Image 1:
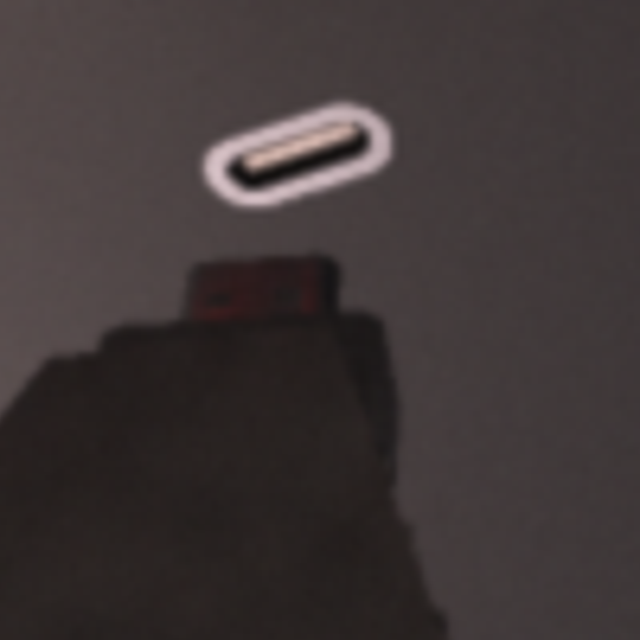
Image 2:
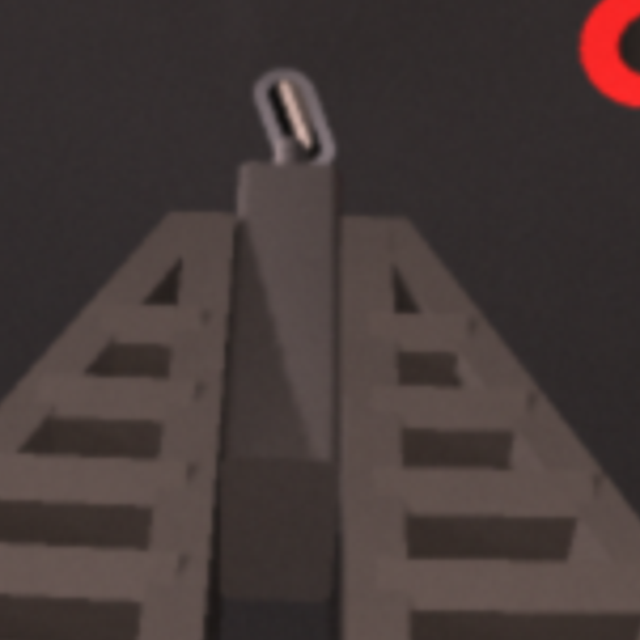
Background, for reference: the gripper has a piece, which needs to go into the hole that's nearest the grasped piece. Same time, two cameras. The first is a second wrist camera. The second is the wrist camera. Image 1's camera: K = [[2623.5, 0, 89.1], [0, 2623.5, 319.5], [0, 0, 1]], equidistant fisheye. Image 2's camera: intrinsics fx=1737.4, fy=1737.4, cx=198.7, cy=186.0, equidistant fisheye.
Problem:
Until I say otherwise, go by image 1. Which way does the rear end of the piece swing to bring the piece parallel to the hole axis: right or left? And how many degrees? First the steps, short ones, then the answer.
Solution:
Tip at (264, 271)
10 mm back along its center line: (245, 409)
If it were straight, that would be at (244, 414)
The difference has a component of 1.0 px right
At about 20.15 px/mm, that's 1.0 / 20.15 = 0.0 mm
Its rear end leans asin(0.0 / 10) = 0° that way
Answer: 0°

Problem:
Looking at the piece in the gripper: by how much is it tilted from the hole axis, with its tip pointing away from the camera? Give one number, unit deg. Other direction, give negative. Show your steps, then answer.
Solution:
Tip at (264, 271)
10 mm back along its center line: (245, 409)
If it were straight, that would be at (244, 414)
The difference has a component of 4.5 px toward the camera
At about 13.36 px/mm, that's 4.5 / 13.36 = 0.3 mm
Its rear end leans asin(0.3 / 10) = 2° that way, so its tip points away from the camera
Answer: 2

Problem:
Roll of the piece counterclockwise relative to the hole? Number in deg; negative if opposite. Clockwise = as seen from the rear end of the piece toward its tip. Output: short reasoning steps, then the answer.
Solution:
Across its tip, its midline runs from (187, 277) to (341, 266)
Matched to the hole, that would run from (196, 294) to (333, 248)
So it's rolled about 18° clockwise
Answer: -18
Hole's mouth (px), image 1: (298, 156)
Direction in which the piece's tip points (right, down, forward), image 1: [0.14, -0.70, 0.71]
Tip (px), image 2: (289, 176)
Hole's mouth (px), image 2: (294, 121)
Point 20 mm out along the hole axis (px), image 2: (282, 276)
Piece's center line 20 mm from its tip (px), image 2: (284, 350)
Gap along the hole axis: 8.9 mm
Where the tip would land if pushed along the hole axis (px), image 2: (295, 112)
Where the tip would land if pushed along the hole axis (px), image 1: (280, 157)

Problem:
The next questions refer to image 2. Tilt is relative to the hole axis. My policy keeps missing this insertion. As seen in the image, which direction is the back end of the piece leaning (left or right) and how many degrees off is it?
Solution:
Right, 2 degrees

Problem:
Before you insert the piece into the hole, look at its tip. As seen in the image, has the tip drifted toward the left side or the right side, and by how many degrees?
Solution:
The left side, 2 degrees
